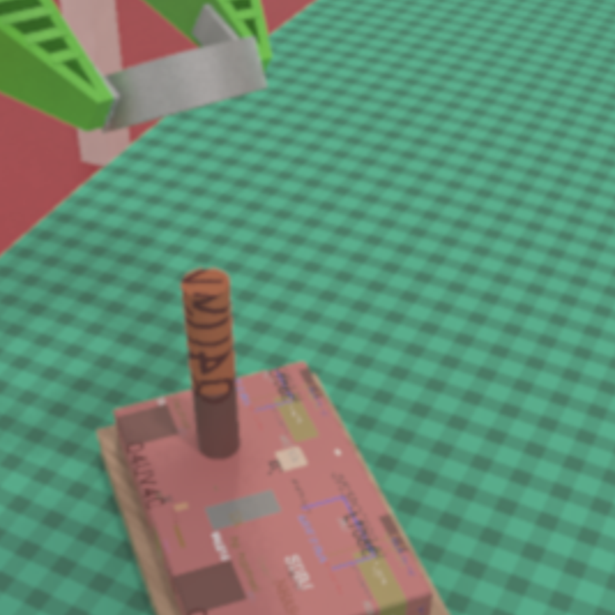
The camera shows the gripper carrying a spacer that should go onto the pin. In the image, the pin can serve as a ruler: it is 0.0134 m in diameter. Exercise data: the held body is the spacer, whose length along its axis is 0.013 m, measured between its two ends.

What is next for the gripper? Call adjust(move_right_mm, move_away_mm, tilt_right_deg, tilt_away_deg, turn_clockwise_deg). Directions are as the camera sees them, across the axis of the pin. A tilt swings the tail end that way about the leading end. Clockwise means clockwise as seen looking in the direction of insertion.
adjust(1.8, -2.7, 11, -28, 0)

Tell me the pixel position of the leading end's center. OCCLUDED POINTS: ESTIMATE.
x=184, y=110

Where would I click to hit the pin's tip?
x=205, y=282

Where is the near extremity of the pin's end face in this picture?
x=206, y=297

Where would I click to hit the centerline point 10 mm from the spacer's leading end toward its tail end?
x=174, y=71

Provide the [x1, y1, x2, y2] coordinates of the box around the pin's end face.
[181, 267, 229, 297]

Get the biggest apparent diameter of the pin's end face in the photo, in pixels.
49 px

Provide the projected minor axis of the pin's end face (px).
29 px

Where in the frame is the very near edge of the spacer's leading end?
x=175, y=113

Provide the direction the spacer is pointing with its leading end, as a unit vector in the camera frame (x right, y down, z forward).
[0.24, 0.90, 0.36]

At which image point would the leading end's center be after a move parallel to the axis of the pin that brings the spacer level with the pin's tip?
x=198, y=277

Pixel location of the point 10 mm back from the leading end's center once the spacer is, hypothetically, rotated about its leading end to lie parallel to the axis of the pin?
x=181, y=74
